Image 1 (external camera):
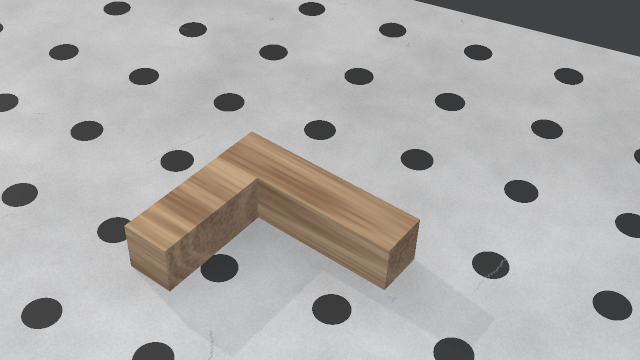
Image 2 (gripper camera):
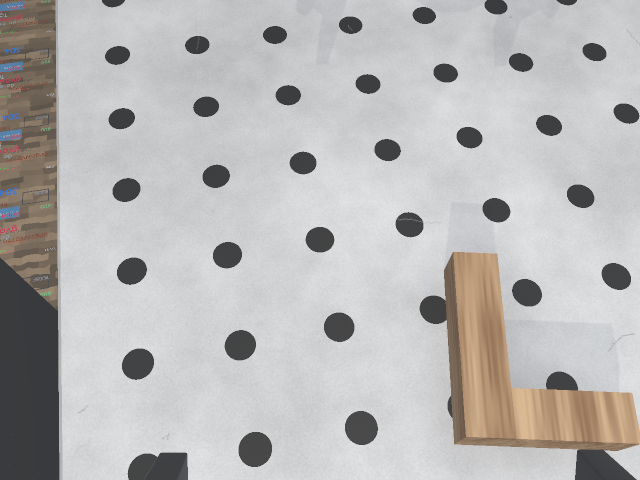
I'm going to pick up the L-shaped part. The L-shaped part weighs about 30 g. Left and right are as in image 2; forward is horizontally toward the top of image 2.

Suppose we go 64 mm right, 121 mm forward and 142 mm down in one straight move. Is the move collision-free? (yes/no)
no
